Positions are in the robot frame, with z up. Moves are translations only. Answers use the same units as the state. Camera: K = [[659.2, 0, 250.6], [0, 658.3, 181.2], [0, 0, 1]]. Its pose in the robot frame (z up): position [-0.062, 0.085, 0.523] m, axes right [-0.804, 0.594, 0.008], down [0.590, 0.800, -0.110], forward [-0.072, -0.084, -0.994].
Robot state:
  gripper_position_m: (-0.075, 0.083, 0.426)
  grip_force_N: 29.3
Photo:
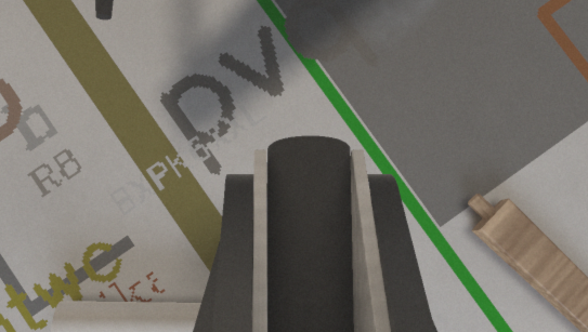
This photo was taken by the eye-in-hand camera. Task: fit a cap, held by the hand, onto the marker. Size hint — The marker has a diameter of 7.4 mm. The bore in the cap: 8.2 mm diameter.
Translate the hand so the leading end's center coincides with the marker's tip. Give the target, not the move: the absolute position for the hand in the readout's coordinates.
(-0.063, 0.051, 0.427)
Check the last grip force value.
29.3 N
